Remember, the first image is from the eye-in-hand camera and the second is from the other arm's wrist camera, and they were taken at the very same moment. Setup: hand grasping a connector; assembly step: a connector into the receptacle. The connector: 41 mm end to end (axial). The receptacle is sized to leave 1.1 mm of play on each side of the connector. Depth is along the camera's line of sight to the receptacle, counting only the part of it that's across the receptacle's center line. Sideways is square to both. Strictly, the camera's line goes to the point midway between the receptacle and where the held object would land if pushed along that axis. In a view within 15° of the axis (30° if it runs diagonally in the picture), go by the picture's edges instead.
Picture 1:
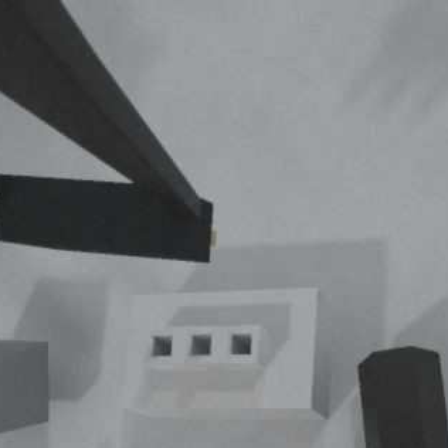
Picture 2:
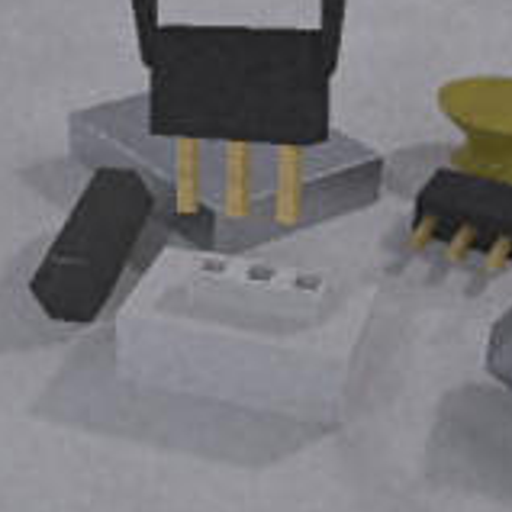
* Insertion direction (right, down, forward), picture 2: [0.05, 0.86, 0.51]
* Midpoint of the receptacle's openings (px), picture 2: (259, 272)
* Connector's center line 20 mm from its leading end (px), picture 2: (238, 125)
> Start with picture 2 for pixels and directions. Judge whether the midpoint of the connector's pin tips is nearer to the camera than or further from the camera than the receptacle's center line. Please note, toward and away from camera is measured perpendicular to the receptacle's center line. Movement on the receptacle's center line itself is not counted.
Nearer
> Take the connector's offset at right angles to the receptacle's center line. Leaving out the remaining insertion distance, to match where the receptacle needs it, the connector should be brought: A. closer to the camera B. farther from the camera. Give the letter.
B
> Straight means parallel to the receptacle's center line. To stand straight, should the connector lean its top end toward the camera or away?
toward
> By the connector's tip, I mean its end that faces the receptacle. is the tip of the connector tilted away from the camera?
no
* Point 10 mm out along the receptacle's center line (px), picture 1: (184, 334)
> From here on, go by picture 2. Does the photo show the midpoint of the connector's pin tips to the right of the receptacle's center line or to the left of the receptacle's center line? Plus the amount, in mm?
5.9 mm left
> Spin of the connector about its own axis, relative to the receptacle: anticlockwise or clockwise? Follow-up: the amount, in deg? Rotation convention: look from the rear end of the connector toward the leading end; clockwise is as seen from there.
6.4° clockwise
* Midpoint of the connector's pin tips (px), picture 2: (236, 216)
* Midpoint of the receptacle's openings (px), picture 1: (200, 344)
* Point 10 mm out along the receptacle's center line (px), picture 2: (261, 236)
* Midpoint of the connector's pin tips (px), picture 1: (163, 234)
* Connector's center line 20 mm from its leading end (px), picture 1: (128, 226)
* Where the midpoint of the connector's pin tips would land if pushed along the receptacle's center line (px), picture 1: (206, 272)
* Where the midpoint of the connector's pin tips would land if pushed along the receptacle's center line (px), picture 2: (233, 317)
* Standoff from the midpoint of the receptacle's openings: 26.5 mm
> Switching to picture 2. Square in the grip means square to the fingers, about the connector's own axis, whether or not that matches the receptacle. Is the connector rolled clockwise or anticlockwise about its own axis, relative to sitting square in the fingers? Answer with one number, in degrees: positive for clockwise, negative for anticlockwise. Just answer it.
6.2
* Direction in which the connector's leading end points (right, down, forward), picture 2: [0.00, 0.98, 0.21]
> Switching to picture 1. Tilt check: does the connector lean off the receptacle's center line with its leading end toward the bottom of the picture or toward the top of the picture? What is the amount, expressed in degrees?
11.4° up
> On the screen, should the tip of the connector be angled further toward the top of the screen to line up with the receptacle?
No
